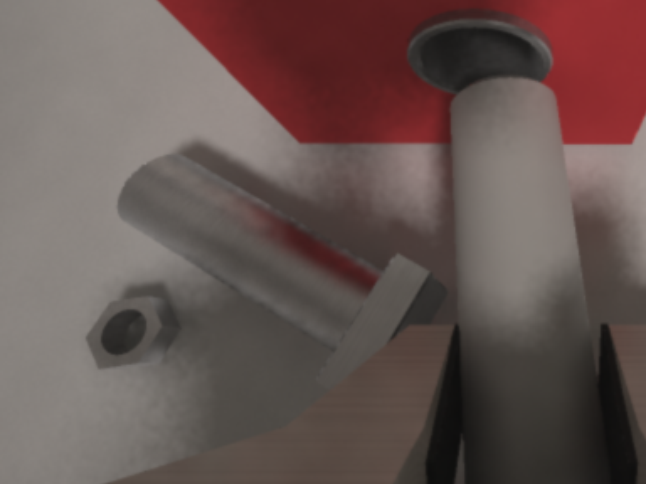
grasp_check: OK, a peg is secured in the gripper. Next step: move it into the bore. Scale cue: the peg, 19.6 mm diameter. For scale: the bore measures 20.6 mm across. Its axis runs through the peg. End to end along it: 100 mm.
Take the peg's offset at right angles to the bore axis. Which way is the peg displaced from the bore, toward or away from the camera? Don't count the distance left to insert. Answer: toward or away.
away
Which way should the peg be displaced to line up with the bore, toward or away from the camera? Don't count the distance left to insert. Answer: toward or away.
toward
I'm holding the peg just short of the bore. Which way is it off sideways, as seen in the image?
Right.
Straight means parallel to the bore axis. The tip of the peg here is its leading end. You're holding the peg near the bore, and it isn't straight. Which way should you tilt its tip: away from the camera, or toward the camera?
toward
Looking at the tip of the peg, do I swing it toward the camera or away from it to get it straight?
Toward
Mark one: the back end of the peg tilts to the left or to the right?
right
